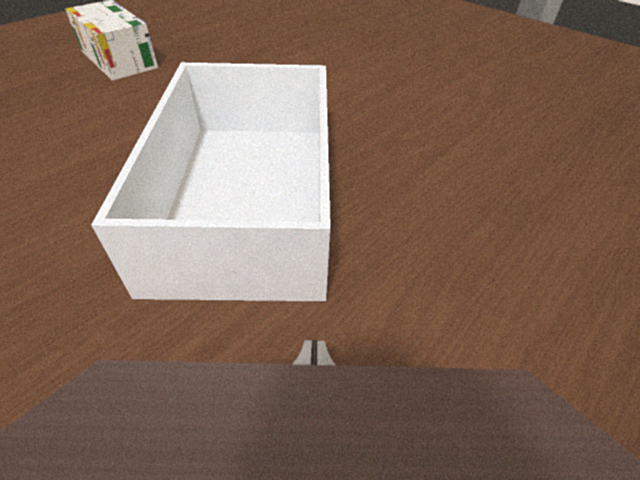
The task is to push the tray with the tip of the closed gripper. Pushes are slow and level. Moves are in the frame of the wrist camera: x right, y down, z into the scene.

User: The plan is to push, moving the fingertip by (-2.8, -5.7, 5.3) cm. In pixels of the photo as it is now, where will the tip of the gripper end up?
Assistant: (262, 209)

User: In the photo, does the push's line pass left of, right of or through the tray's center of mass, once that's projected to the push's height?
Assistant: Through it

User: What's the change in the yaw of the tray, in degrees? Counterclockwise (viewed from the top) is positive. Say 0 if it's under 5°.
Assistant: 0

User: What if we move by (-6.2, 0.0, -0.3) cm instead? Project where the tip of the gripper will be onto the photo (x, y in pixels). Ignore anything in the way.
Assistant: (153, 347)
